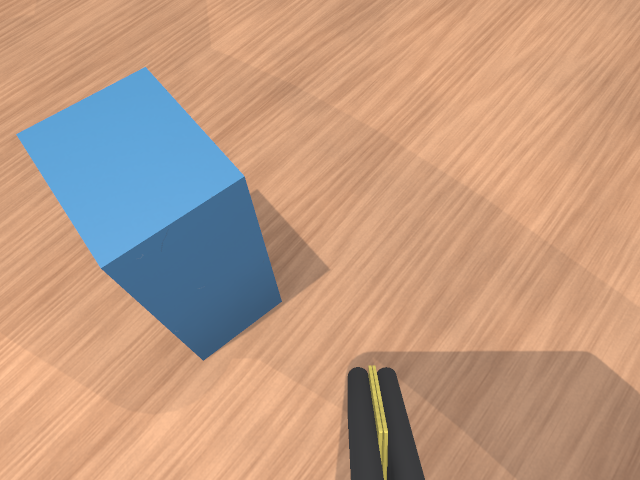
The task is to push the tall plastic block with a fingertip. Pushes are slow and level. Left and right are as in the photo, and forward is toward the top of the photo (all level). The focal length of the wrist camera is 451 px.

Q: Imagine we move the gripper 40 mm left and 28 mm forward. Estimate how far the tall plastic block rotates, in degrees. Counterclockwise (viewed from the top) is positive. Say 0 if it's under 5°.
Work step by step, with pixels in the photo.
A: The push goes from (371, 393) to (236, 299).
In the photo, it goes mostly left.
The center of mass is at (178, 236). Projected to the push's height, it's at (204, 277).
The push's line passes through the center of mass.
Pushing left, through the center of mass, slides it with almost no turn.
Answer: 0

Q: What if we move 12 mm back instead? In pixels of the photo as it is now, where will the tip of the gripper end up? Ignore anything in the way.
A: (373, 442)
